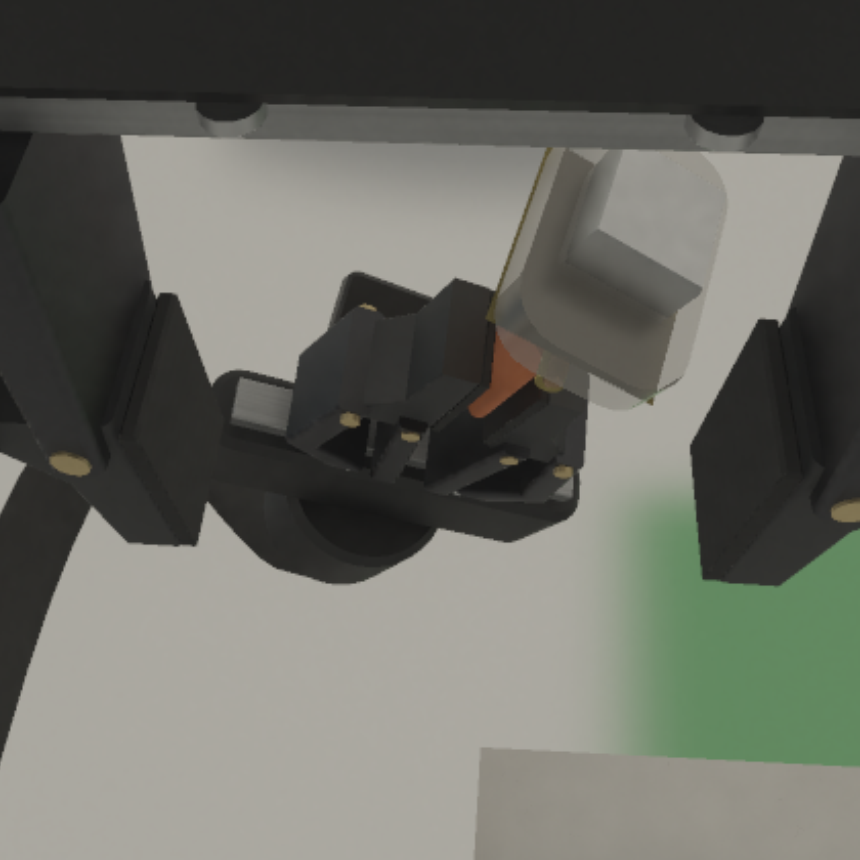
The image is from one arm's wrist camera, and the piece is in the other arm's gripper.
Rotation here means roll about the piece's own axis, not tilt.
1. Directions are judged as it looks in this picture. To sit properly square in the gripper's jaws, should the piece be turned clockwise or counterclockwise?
Counterclockwise

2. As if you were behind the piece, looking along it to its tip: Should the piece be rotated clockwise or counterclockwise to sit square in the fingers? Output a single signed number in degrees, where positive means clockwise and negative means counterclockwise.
12
